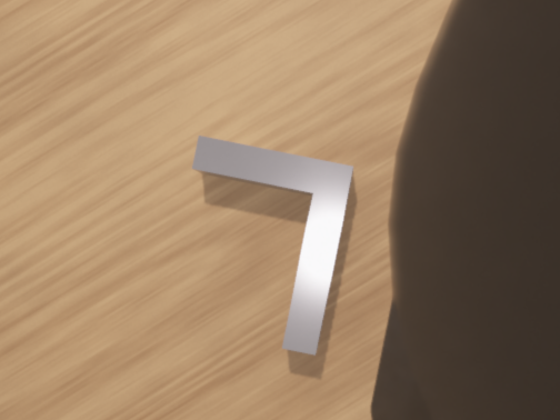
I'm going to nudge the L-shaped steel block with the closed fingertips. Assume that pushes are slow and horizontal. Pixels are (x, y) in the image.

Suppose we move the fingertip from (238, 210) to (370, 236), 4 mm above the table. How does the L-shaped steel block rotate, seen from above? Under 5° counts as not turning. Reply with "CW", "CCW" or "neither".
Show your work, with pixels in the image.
In the image, it goes mostly right.
The center of mass is at (295, 221).
The push's line passes through the center of mass.
Pushing right, through the center of mass, slides it with almost no turn.
Answer: neither
